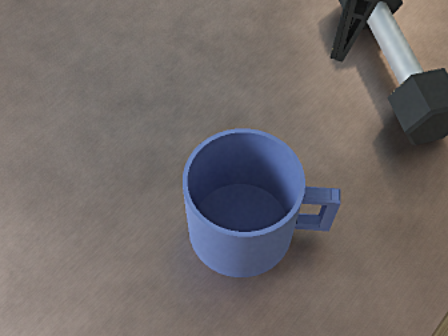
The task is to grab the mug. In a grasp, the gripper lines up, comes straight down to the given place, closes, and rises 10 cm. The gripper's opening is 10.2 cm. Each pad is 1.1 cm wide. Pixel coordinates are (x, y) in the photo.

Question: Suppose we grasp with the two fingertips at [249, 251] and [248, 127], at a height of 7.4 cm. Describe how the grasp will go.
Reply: It's held firmly, and lifts cleanly.
